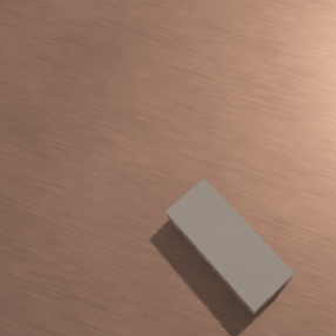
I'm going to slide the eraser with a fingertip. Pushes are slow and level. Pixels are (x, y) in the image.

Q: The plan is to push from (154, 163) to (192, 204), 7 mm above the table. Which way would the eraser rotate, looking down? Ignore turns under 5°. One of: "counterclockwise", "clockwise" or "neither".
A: neither
